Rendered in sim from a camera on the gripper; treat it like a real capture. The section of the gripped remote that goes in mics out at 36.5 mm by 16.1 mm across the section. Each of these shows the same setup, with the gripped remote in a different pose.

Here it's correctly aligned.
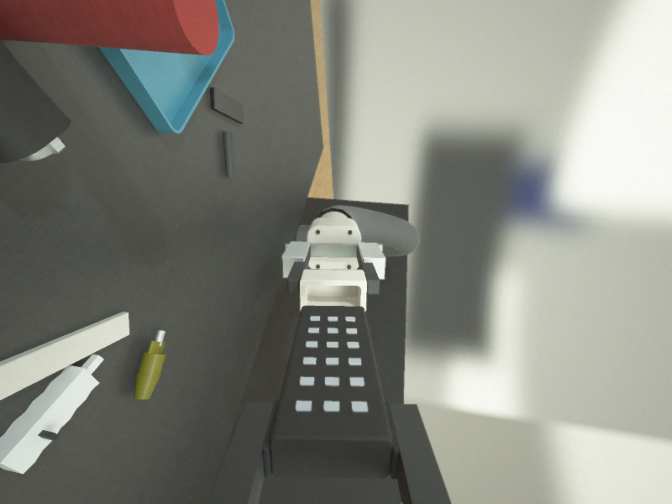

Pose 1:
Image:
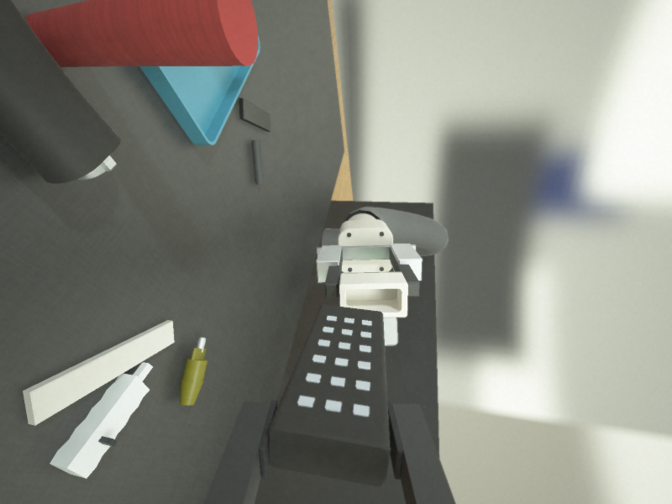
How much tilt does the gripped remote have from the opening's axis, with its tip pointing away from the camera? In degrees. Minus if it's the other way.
+1
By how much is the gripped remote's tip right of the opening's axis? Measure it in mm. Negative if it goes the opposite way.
-14.9
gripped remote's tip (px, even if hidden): x=350, y=319
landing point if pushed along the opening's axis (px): x=350, y=300
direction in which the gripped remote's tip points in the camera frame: [0.14, -0.26, 0.95]
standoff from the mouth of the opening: 27.1 mm

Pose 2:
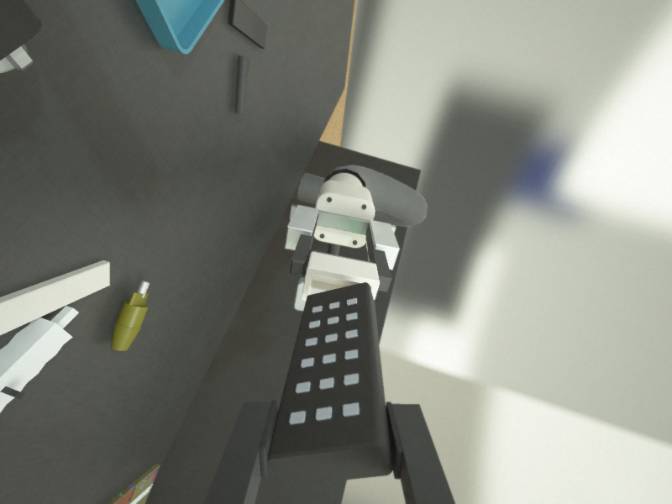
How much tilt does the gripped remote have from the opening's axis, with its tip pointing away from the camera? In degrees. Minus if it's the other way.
0
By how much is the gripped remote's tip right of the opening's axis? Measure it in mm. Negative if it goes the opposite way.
+0.7
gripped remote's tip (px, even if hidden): x=340, y=299
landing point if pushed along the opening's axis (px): x=341, y=286
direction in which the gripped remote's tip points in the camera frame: [0.06, -0.44, 0.90]
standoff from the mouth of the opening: 14.5 mm

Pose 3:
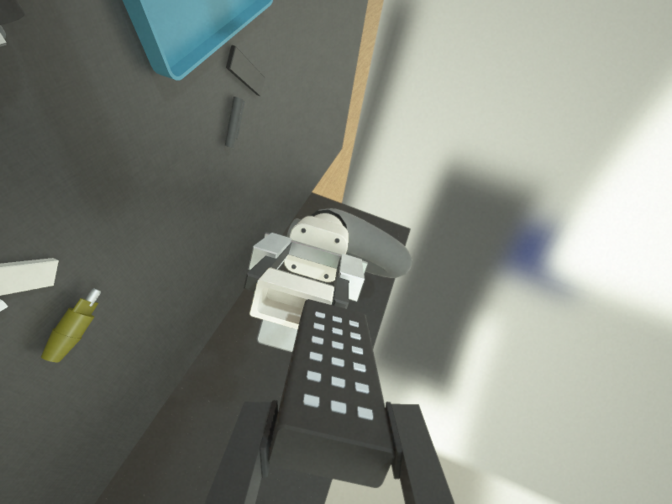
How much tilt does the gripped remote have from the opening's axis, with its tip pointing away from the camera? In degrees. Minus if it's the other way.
0
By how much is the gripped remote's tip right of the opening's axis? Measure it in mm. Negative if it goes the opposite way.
+25.5
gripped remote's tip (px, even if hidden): x=332, y=317
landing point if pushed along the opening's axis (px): x=332, y=316
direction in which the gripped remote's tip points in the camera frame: [0.00, -0.28, 0.96]
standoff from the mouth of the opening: 1.1 mm

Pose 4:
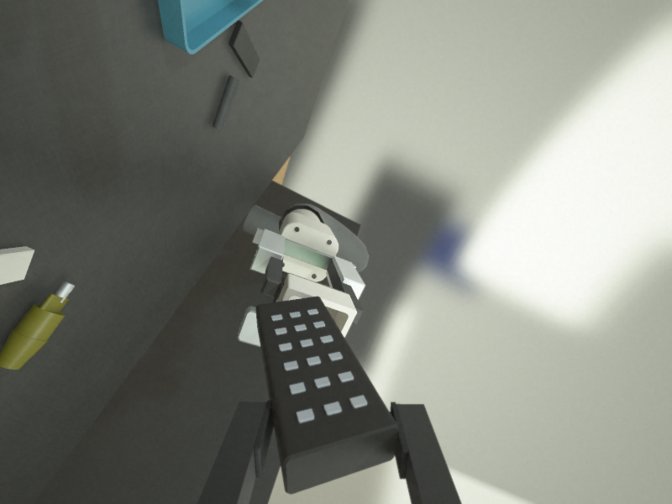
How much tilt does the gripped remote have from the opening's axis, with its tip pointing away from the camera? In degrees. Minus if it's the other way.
-3
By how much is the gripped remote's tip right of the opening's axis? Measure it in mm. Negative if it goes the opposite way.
-14.8
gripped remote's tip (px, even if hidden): x=289, y=312
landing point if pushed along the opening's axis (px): x=289, y=308
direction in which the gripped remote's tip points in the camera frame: [-0.32, -0.34, 0.88]
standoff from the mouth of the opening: 4.4 mm

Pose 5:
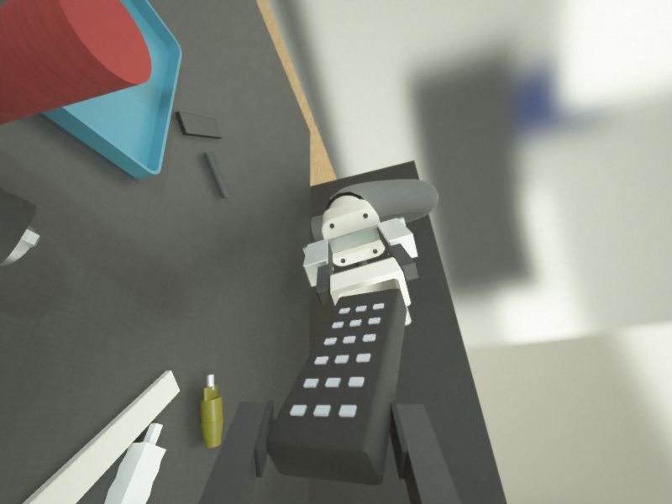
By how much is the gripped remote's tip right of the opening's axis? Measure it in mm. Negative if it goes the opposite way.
-0.3
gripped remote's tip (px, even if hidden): x=372, y=304
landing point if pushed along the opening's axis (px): x=368, y=293
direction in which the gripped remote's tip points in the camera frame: [0.29, -0.41, 0.86]
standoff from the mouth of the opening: 13.9 mm

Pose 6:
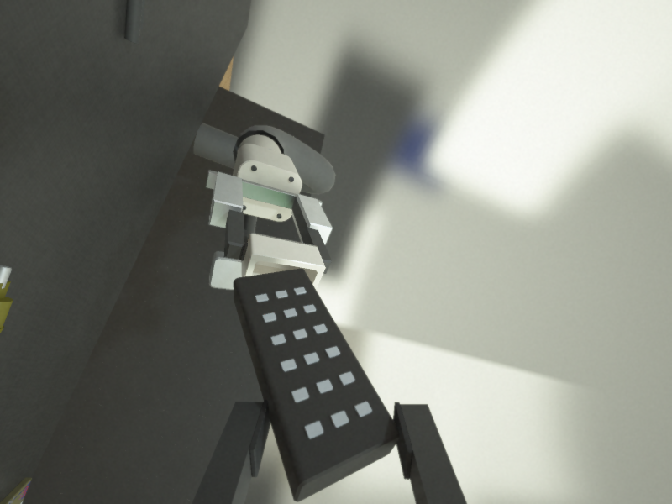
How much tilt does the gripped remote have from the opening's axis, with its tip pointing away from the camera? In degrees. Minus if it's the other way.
-5
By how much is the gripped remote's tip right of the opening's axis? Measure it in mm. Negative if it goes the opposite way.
-8.7
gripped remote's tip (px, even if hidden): x=269, y=283
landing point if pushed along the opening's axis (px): x=266, y=263
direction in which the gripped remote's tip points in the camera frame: [-0.43, -0.59, 0.68]
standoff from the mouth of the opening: 17.8 mm
